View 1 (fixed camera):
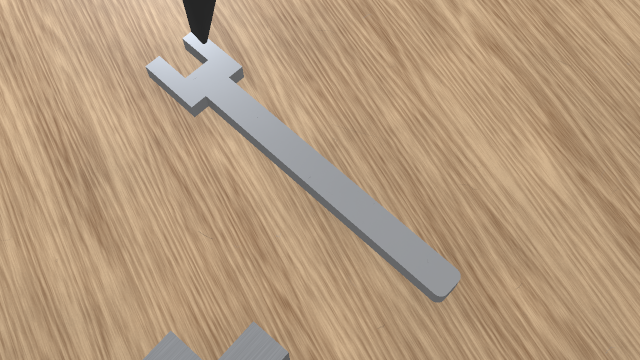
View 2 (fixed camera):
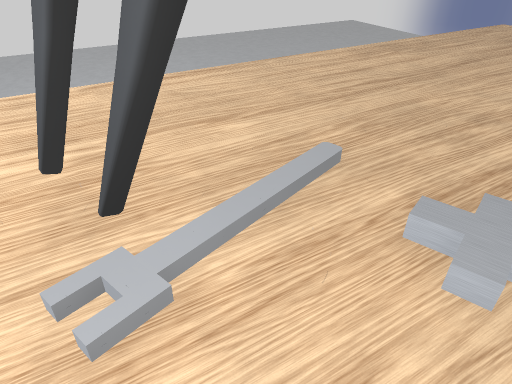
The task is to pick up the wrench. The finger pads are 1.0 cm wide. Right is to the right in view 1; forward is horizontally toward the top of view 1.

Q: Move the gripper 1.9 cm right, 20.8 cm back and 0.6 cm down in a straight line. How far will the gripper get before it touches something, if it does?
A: All the way
